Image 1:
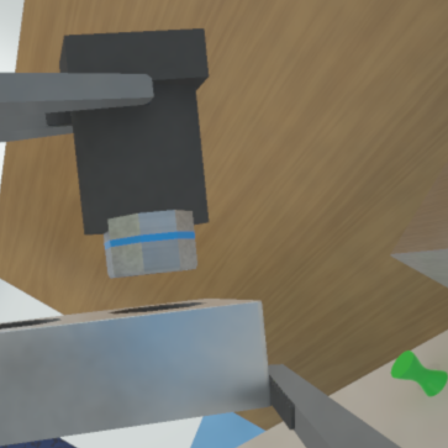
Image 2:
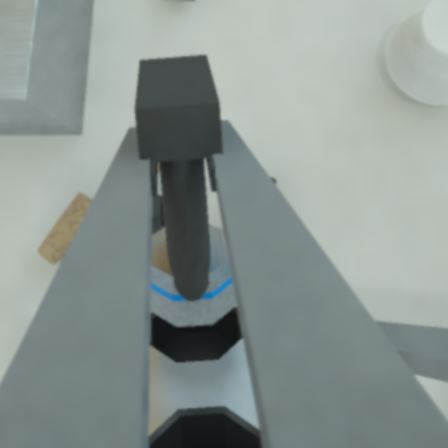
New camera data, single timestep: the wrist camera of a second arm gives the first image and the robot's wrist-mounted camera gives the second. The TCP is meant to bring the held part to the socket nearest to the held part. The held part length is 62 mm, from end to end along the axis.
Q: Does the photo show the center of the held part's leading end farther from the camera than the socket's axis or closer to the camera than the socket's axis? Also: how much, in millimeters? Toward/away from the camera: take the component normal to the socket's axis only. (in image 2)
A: 0.3 mm closer
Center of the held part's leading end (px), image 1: (152, 273)
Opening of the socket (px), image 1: (156, 307)
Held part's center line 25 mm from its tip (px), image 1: (142, 182)
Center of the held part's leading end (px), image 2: (192, 296)
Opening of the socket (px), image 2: (194, 325)
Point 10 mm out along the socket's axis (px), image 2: (192, 294)
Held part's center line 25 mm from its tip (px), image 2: (185, 214)
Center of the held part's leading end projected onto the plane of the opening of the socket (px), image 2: (195, 326)
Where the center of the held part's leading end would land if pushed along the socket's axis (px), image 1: (155, 308)
